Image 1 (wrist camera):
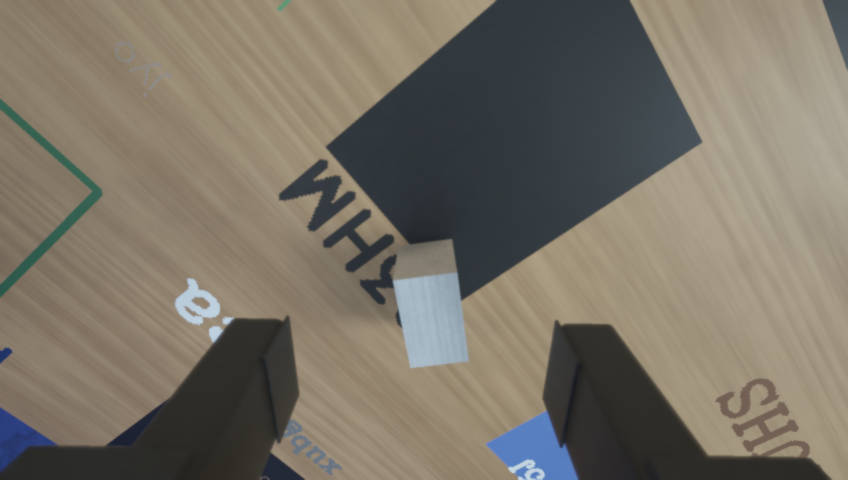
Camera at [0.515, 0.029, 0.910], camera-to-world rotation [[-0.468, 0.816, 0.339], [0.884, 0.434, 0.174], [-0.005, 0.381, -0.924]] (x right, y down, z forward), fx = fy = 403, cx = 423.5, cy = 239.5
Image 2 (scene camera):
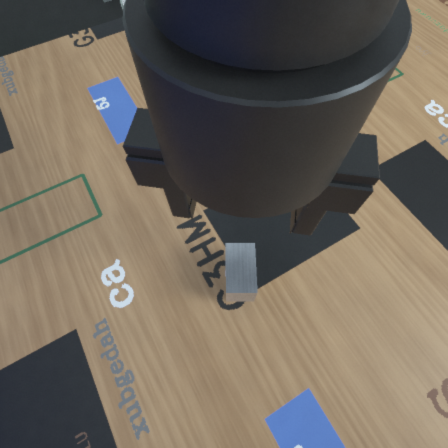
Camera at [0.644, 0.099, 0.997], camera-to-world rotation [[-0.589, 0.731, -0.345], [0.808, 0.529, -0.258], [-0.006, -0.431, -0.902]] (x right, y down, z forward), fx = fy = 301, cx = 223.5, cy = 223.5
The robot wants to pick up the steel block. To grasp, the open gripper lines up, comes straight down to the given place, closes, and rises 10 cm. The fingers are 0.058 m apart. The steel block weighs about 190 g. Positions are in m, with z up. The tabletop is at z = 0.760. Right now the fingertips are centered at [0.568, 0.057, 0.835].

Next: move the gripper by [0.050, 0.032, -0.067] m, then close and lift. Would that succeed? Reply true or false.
false
